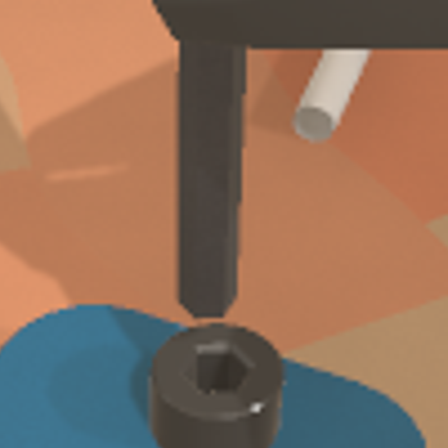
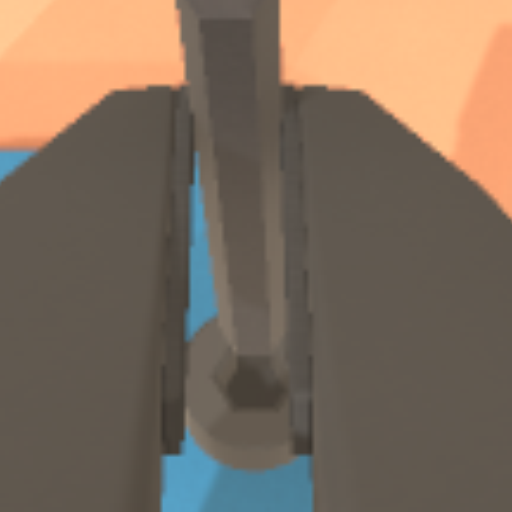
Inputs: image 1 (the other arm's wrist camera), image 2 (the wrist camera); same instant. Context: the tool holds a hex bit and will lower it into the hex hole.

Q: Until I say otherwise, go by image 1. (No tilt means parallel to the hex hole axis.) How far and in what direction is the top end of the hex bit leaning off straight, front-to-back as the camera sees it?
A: 2° toward the camera
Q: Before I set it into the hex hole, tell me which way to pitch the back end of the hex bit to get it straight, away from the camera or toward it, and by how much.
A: Away from the camera by 2°
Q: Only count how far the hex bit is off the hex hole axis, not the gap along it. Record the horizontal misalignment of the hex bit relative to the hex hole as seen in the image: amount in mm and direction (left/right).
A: 1.6 mm left
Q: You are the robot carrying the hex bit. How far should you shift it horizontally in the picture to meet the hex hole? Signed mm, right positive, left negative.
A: +1.6 mm
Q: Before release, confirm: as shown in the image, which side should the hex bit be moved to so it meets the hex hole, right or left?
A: Right
